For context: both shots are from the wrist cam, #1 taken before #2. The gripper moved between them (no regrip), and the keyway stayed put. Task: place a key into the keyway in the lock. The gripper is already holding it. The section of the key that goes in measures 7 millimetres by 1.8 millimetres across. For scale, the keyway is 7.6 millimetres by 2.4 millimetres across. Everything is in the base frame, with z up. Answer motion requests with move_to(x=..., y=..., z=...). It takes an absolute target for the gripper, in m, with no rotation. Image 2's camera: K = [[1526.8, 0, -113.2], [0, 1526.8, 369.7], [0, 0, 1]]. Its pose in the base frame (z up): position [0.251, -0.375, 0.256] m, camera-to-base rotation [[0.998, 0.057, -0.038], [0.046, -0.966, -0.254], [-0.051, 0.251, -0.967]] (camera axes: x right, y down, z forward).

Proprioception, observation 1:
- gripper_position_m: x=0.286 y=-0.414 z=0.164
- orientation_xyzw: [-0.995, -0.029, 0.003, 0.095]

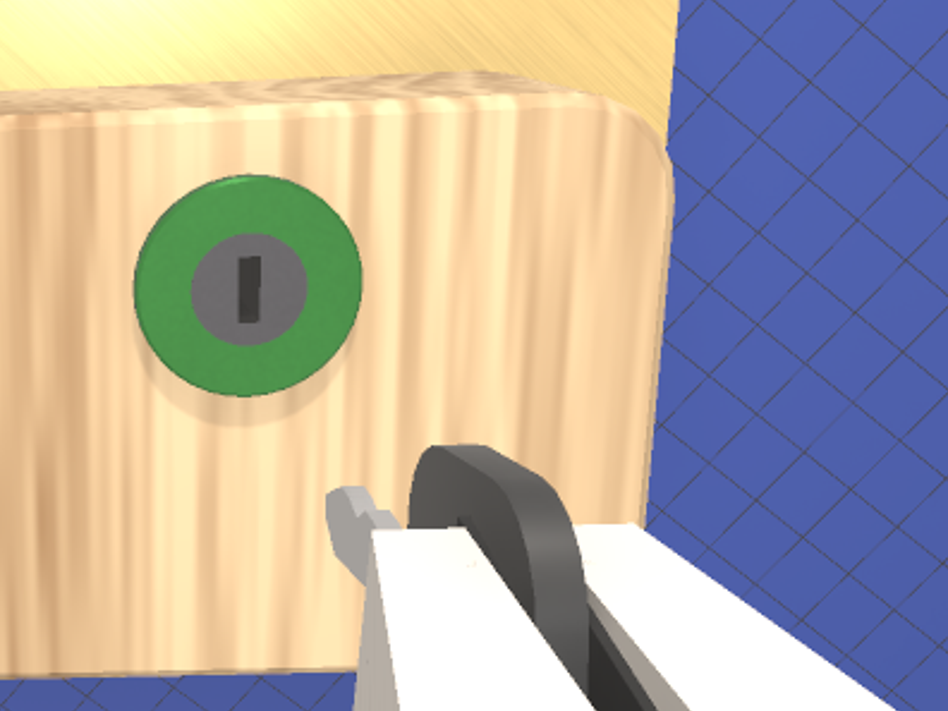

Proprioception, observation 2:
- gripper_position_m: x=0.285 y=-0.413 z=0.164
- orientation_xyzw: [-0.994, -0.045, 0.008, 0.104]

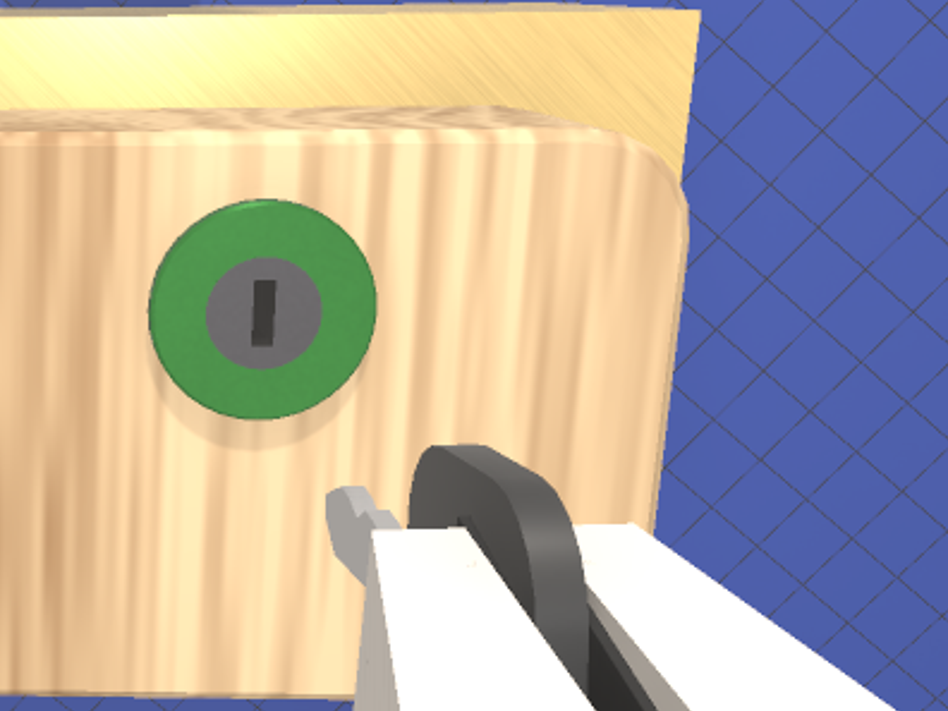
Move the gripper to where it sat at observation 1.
move_to(x=0.286, y=-0.414, z=0.164)
